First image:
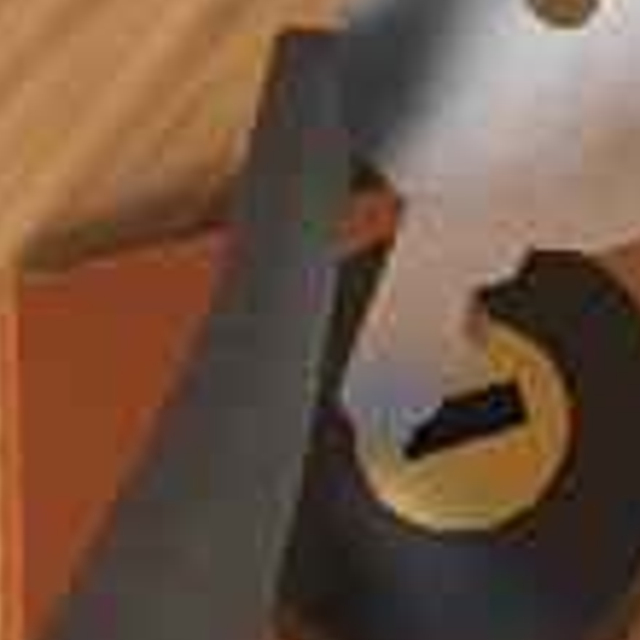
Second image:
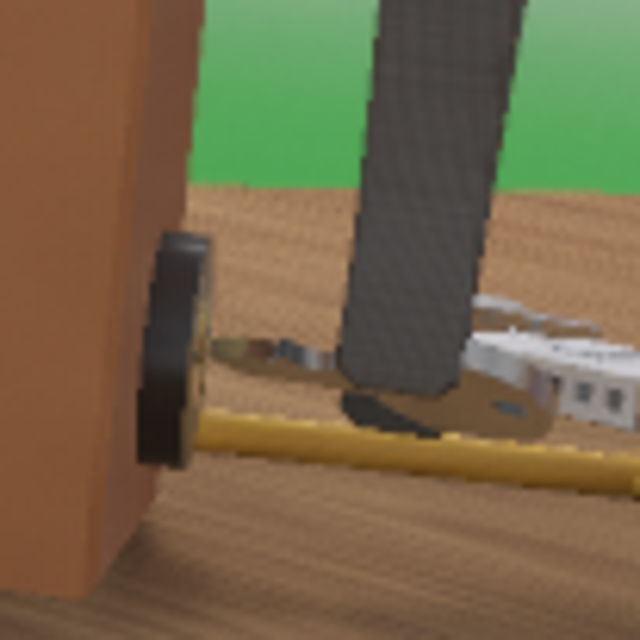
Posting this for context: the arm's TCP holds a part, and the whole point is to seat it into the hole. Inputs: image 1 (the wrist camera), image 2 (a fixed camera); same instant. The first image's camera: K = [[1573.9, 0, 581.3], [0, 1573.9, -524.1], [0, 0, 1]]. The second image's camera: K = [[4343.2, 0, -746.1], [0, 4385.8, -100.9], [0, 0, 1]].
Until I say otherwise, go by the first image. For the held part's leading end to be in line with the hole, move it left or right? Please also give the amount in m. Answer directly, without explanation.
Right, 0.0046 m
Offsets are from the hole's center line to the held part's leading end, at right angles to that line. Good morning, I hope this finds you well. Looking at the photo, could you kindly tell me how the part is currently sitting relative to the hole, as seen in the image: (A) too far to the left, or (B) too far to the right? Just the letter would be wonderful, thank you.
A
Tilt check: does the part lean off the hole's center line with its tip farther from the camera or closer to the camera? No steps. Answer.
Closer
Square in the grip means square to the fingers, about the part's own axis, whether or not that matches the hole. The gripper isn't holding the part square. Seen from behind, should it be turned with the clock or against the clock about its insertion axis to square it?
It should be turned against the clock.
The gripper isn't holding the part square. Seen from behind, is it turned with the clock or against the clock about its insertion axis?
It's turned with the clock.
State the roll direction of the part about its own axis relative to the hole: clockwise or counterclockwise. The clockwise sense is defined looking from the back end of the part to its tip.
Clockwise
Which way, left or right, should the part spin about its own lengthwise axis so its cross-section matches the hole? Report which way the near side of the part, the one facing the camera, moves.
Right
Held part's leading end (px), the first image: (387, 432)
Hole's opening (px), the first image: (461, 419)
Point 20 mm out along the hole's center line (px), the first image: (461, 208)
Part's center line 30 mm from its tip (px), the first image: (527, 75)
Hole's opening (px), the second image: (199, 353)
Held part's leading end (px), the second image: (213, 348)
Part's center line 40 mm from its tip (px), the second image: (537, 398)
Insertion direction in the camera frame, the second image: [-0.95, -0.10, 0.30]
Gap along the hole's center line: 0.0013 m
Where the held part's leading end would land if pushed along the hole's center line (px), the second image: (203, 346)
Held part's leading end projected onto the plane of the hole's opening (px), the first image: (388, 444)
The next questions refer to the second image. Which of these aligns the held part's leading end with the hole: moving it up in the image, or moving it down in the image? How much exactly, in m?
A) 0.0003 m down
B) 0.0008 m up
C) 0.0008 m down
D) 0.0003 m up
C
